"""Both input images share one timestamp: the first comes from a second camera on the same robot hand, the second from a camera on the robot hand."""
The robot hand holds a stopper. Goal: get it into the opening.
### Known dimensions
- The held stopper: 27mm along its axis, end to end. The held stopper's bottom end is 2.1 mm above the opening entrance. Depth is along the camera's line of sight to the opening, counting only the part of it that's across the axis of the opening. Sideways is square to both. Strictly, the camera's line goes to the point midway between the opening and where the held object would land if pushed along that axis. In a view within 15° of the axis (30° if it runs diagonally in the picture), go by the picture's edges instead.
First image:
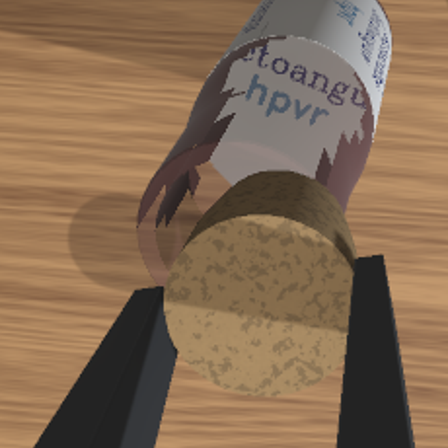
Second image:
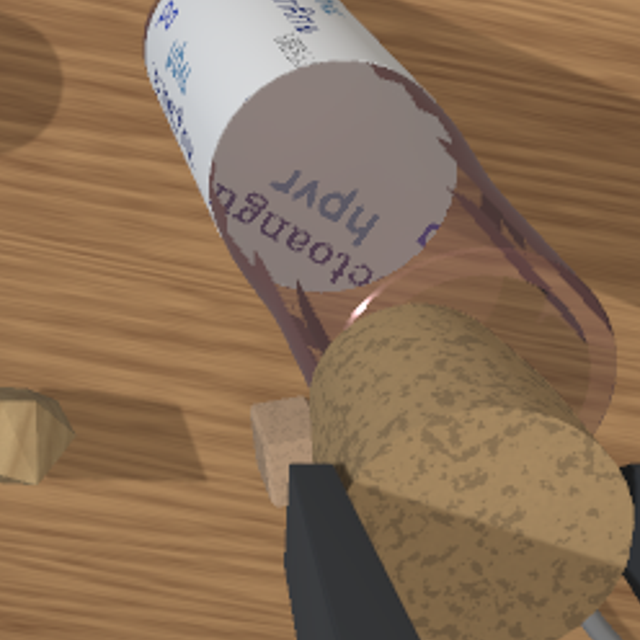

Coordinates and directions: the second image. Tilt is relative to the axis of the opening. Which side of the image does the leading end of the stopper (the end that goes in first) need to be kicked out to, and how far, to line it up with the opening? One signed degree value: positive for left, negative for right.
3°
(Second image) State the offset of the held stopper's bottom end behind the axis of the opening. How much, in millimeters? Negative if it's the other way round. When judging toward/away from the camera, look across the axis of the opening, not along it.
-4
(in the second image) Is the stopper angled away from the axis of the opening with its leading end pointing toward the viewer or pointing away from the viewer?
Away
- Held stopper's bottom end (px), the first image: (279,234)
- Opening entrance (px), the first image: (235,235)
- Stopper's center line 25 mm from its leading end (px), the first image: (264,300)
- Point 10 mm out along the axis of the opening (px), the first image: (225,259)
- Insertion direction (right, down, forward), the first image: [0.06, -0.25, 0.97]
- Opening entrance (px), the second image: (472,383)
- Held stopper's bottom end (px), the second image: (410,394)
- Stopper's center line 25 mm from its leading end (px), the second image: (476,525)
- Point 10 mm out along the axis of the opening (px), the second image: (503,430)
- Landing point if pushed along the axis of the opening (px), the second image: (405,384)
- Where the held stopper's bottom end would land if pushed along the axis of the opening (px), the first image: (281,229)
